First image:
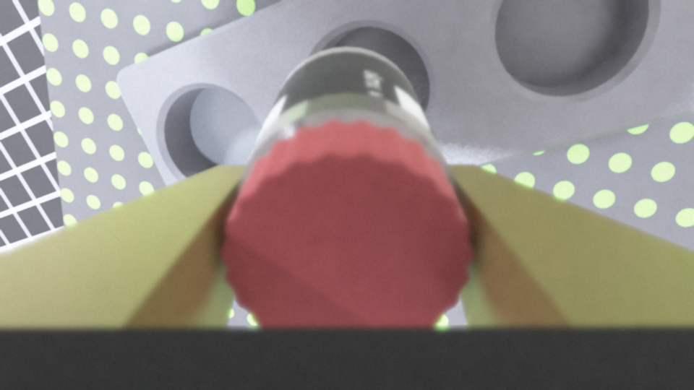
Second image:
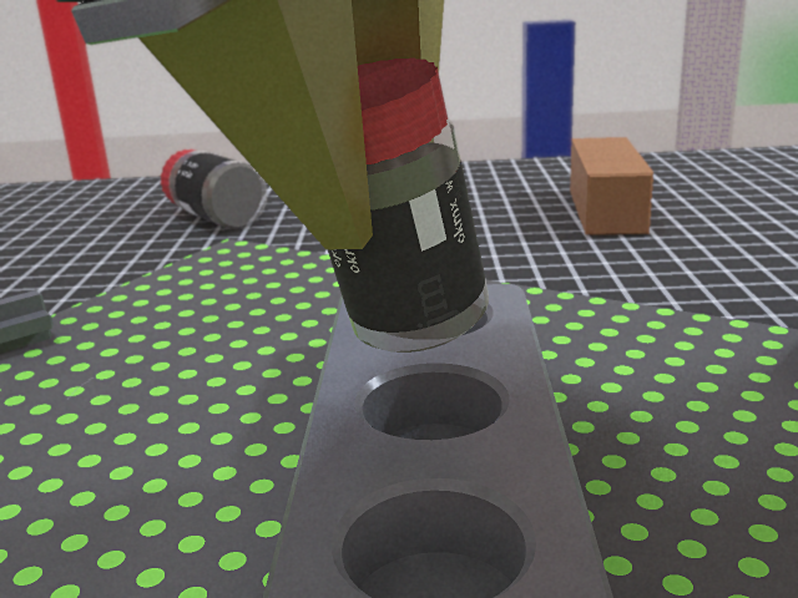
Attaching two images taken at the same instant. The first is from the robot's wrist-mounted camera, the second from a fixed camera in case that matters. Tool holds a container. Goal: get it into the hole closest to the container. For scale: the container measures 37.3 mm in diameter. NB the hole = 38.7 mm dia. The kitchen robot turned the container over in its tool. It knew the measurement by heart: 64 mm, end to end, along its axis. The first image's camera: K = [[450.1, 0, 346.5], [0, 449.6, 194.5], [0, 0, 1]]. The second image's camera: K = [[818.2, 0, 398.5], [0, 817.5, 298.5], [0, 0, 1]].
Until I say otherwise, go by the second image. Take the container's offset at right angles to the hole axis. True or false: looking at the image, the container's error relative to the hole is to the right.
False
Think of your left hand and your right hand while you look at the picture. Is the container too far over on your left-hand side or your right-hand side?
It's too far over on the left-hand side.
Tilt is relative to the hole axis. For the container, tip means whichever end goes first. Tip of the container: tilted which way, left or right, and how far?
10° to the right
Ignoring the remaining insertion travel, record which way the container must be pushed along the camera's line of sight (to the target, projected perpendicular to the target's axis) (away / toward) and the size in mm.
Toward, 1.7 mm
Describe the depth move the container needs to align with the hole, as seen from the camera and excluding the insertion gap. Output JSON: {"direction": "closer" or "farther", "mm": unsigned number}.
{"direction": "closer", "mm": 1.7}
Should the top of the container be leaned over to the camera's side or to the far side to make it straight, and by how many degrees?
To the far side, 9 degrees.
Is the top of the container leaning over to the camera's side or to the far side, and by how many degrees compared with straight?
To the camera's side, 9 degrees.
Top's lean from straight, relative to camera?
9° toward the camera.
